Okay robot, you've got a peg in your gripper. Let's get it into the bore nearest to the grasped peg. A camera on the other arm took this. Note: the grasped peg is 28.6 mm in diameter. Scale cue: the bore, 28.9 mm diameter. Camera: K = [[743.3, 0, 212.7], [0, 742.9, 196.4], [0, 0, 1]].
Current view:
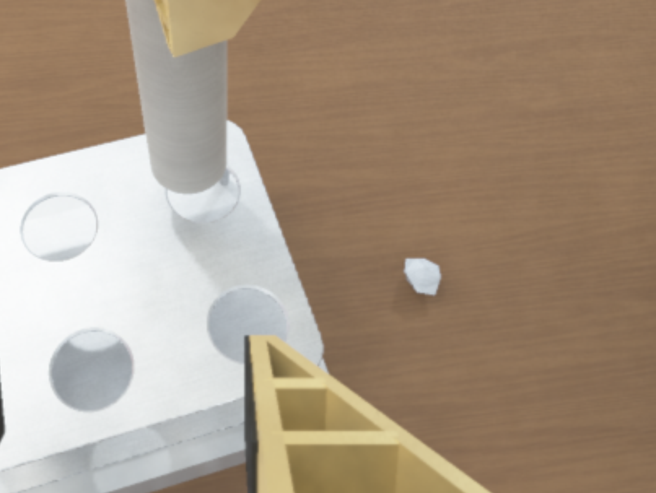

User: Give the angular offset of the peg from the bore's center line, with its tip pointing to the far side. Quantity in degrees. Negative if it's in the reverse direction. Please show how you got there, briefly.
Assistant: If it were straight, the peg would be seen about 30° from end-on
It's seen about 34° from end-on
Its top leans 34 - 30 = 4° to the far side, so its tip points to the near side
Answer: -4

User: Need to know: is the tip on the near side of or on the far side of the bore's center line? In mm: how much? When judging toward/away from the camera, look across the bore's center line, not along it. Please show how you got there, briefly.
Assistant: Tip at [188, 164], bore at [203, 189]
Gap along the axis ≈ 24.0 mm
Pushed straight in, it lands at [189, 194]
Its miss has a component of 5.6 px to the near side
Scale that way ≈ 2.18 px/mm
Offset = 5.6 / 2.18 = 2.6 mm
Answer: 2.6 mm to the near side

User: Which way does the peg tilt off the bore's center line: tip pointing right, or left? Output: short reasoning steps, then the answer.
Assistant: Tip at [188, 164]
50 mm back along its center line: [182, 76]
If it were straight, that would be at [187, 85]
The difference has a component of 4.7 px left
At about 3.16 px/mm, that's 4.7 / 3.16 = 1.5 mm
Its top leans asin(1.5 / 50) = 2° that way, so its tip points right
Answer: right
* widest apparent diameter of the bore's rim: 71 px
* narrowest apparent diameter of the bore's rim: 62 px
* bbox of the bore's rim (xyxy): [167, 158, 238, 221]
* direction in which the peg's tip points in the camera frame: [0.01, 0.53, 0.85]
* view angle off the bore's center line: 28 deg
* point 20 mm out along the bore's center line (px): [203, 164]
